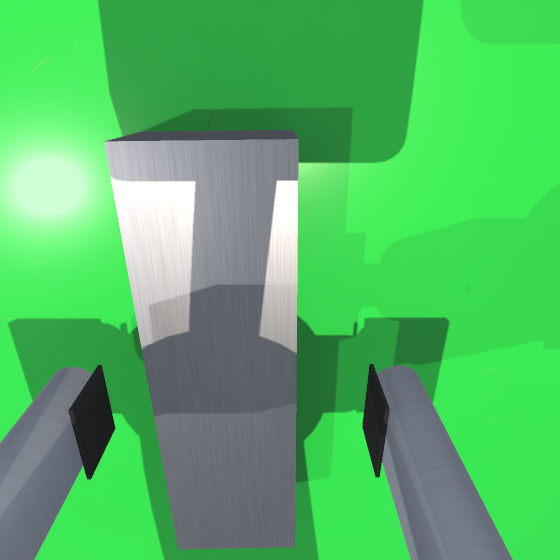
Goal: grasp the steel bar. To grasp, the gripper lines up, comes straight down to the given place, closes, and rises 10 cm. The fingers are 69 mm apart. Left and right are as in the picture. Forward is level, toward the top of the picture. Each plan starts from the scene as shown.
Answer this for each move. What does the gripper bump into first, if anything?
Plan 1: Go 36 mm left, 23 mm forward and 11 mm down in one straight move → The steel bar
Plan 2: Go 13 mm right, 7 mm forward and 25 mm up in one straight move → Nothing
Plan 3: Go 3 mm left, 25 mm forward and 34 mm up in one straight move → Nothing
